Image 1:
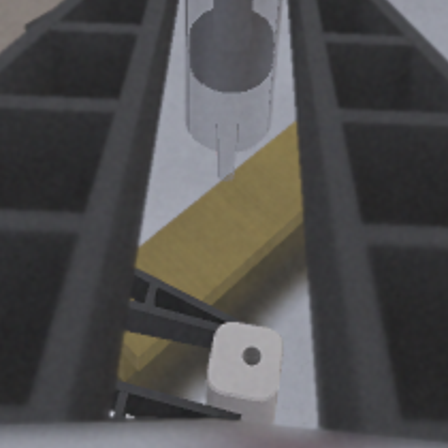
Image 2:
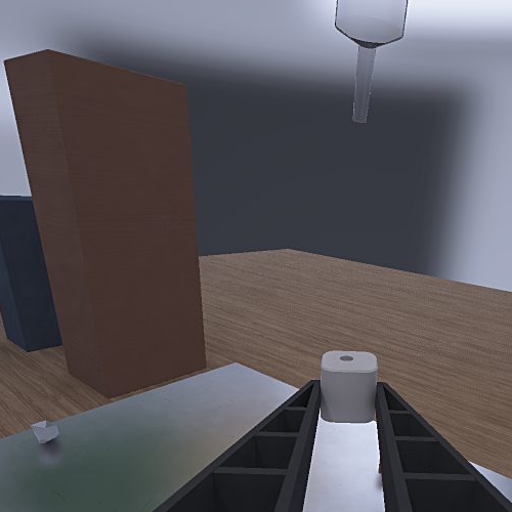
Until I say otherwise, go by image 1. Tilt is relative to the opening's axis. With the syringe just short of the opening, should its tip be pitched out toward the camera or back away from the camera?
Out toward the camera
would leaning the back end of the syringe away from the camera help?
yes
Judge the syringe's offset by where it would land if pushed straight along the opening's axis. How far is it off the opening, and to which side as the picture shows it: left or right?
8.5 mm to the left
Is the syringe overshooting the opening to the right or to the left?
left
